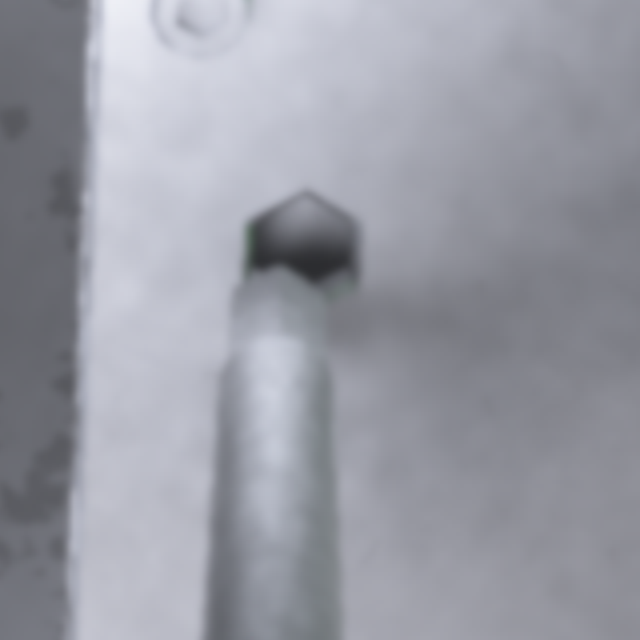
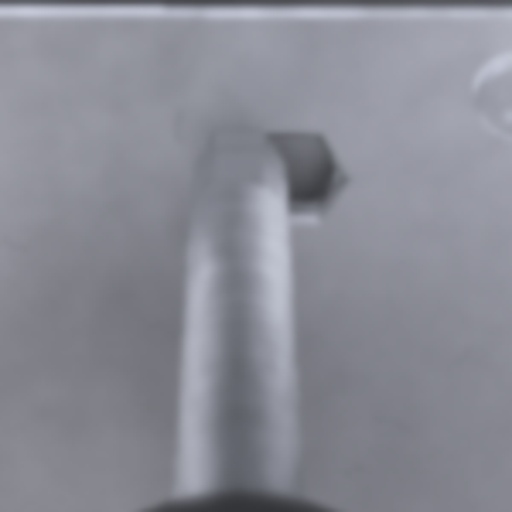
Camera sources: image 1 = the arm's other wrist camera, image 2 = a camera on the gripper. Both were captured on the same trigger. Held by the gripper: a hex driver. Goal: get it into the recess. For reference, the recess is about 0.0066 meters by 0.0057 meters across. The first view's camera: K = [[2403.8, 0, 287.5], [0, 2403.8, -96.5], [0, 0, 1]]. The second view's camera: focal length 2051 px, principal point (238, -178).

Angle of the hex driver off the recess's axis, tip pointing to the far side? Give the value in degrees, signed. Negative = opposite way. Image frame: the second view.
6

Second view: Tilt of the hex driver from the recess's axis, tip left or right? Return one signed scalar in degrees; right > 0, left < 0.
-1

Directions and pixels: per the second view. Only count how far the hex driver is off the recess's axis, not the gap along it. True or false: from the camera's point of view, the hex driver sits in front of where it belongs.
True

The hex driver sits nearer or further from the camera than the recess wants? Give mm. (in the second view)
Nearer, 1.3 mm.

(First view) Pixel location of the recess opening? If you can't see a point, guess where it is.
(303, 254)

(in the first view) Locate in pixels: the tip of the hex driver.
(276, 313)

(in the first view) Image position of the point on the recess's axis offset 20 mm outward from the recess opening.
(345, 419)

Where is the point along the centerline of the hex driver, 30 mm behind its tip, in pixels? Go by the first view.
(273, 586)

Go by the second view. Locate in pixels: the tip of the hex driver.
(238, 163)

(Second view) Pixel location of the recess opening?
(291, 179)

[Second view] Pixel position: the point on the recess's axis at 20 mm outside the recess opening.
(292, 352)

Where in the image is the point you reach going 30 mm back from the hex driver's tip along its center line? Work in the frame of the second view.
(238, 393)

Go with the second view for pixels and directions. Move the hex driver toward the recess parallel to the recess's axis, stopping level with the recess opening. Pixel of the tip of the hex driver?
(239, 160)

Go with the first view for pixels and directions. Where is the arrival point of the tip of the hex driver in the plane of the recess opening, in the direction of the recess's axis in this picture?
(275, 310)

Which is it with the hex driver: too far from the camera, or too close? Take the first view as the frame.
Too far from the camera, 2.9 mm.

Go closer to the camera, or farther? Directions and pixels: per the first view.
Closer.

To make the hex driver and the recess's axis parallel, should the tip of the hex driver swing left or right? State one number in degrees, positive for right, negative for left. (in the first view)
-5

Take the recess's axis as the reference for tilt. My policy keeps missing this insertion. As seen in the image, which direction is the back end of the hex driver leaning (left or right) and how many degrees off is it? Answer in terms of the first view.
Left, 5 degrees
